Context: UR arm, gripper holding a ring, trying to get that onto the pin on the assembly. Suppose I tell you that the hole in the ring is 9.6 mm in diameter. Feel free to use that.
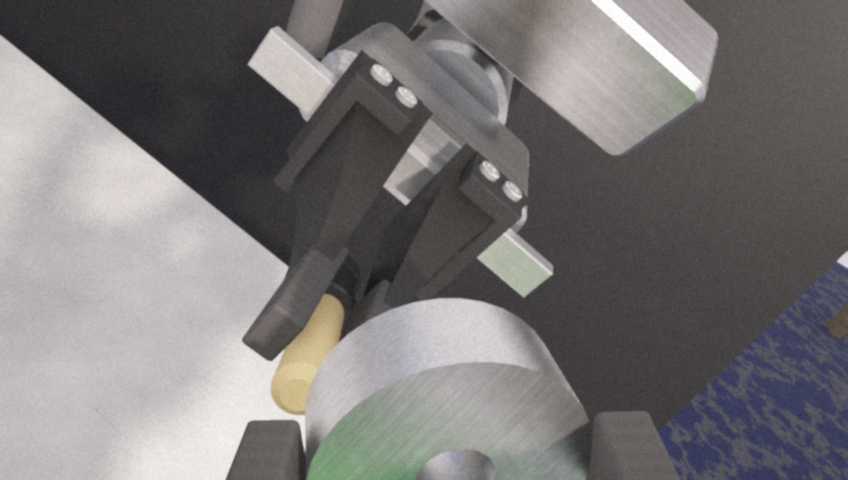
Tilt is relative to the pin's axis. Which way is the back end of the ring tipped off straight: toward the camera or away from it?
The back end is tipped away from the camera.

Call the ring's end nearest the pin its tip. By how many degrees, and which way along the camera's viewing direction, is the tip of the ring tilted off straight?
12.7° toward the camera

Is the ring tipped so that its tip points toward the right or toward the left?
Its tip points toward the left.

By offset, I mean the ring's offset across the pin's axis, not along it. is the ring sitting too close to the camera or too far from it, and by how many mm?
too close to the camera, 3.5 mm

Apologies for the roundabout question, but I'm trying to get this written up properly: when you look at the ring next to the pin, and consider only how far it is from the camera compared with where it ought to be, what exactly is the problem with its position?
It's too close to the camera

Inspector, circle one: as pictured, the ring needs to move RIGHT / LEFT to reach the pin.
Left
